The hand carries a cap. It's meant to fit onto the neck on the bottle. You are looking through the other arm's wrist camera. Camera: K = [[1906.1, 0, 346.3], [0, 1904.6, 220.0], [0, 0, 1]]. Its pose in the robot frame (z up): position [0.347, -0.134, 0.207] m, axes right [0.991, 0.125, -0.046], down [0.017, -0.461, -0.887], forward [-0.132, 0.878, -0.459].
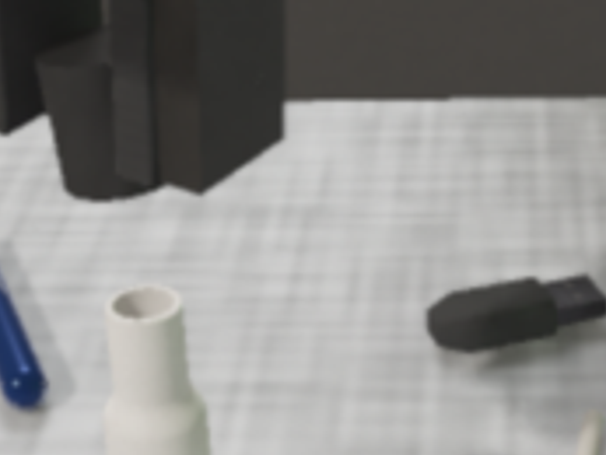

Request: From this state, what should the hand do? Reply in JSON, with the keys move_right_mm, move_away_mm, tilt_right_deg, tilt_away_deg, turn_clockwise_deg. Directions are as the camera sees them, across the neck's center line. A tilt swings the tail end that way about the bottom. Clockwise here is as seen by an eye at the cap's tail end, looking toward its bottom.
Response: {"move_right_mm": 0.5, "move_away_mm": -0.9, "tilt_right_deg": 5, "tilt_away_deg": -5, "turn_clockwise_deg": 0}
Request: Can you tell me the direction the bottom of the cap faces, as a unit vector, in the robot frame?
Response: [0.10, -0.06, -0.99]
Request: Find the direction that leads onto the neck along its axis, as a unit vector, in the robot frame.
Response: [0.00, 0.00, -1.00]
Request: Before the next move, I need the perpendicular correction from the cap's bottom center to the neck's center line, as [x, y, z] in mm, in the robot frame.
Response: [0.7, -0.7, 0.0]
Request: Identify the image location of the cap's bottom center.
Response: (125, 177)
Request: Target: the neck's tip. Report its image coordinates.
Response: (143, 303)
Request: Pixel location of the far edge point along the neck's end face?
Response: (141, 284)
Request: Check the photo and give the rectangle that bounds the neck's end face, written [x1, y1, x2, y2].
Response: [104, 284, 182, 323]
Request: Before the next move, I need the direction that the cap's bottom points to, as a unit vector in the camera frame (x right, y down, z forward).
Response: [0.14, 0.91, 0.39]
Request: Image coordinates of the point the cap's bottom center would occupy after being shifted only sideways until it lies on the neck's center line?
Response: (129, 180)
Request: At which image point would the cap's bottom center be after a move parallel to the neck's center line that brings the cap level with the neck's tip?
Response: (139, 300)
